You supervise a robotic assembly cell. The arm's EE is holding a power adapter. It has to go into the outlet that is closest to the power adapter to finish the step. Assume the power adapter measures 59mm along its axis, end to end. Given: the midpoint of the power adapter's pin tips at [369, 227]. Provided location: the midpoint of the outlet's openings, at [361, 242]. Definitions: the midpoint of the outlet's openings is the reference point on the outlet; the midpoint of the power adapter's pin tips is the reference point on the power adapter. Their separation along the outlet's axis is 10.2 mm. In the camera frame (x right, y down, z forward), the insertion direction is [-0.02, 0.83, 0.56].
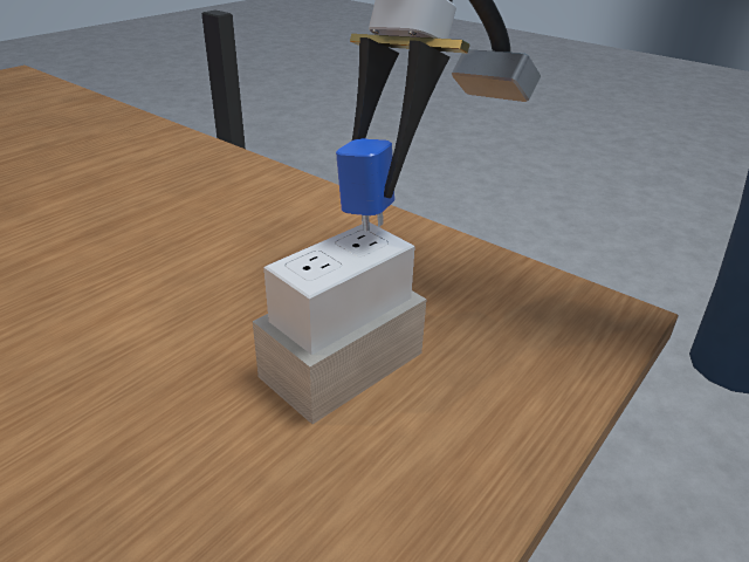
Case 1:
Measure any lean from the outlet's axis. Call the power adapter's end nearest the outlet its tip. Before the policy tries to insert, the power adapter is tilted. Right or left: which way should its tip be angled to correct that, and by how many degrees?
Left, 5 degrees
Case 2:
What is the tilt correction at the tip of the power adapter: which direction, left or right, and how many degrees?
Left, 5°
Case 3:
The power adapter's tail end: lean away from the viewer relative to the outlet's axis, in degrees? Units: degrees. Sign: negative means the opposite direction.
6
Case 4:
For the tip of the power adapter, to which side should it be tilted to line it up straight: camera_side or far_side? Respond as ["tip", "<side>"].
["tip", "far_side"]
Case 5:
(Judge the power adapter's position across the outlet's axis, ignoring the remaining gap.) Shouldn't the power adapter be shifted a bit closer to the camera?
Yes
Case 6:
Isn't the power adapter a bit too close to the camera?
No
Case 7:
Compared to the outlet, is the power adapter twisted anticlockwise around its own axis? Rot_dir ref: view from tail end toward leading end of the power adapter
yes
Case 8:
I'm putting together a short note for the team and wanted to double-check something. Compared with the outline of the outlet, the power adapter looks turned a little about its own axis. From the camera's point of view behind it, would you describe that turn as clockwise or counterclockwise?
Counterclockwise
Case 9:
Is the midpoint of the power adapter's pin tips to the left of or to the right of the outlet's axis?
right
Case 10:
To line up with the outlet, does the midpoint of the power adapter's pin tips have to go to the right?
no
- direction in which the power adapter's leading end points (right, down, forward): [0.06, 0.88, 0.47]
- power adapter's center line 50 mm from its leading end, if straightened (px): [371, 162]
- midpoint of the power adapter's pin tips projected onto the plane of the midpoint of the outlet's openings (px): [369, 239]
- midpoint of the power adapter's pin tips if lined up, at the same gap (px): [362, 230]
